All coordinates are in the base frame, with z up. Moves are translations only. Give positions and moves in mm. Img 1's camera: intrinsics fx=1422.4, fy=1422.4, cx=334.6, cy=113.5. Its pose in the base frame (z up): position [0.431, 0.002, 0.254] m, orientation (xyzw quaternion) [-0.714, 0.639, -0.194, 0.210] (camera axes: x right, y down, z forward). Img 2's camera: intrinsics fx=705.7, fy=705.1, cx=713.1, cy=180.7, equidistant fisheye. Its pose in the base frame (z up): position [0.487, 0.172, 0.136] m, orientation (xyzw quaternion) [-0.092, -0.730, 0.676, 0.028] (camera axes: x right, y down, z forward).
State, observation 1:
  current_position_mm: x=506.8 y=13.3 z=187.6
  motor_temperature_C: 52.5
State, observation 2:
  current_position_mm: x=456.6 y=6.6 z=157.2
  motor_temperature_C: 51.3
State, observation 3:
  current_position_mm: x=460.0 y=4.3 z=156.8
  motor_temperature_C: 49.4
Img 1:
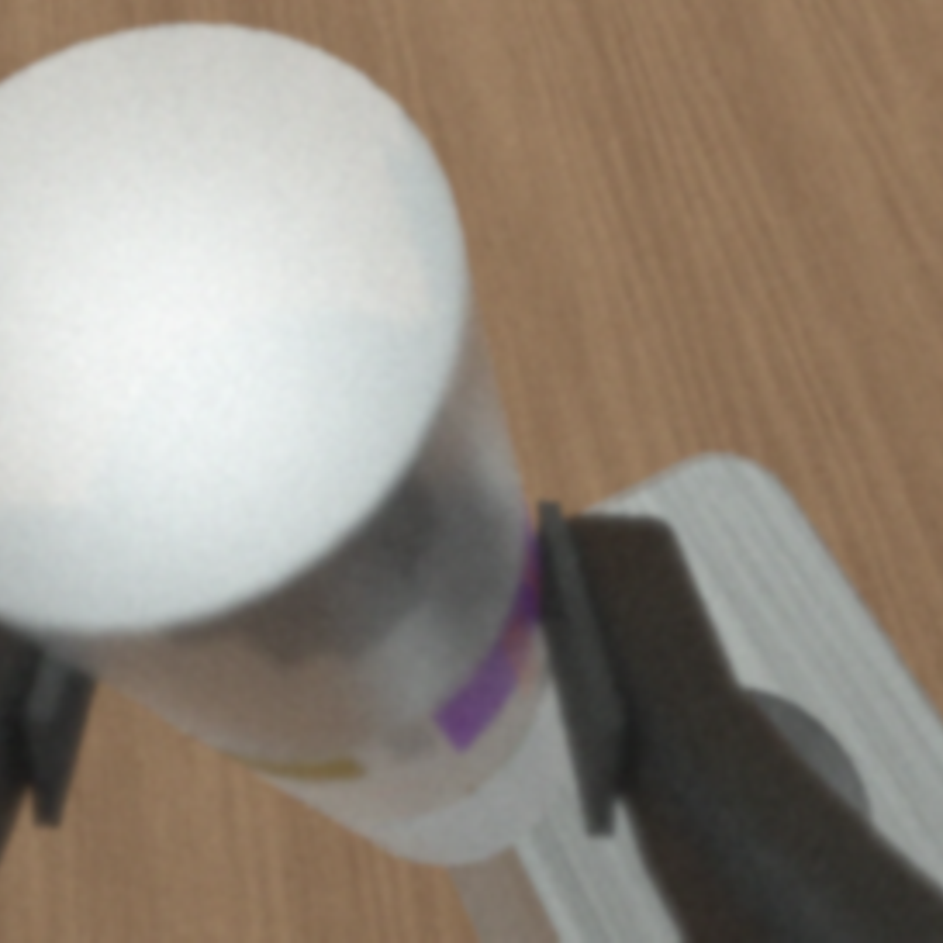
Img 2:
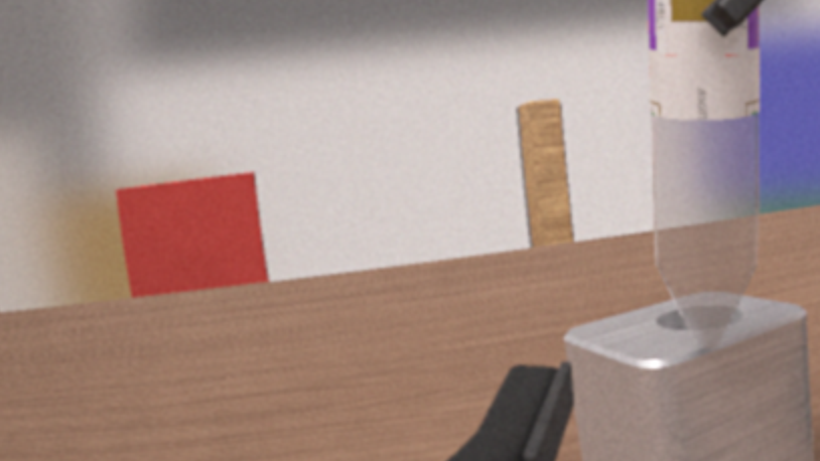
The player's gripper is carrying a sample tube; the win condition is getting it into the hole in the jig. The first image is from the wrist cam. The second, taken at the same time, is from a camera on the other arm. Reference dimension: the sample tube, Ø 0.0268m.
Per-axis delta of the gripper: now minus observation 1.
x=-46.8 y=-9.0 z=-30.8
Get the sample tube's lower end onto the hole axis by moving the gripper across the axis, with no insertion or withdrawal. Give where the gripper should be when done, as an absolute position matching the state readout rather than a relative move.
x=457.2 y=-28.7 z=156.8
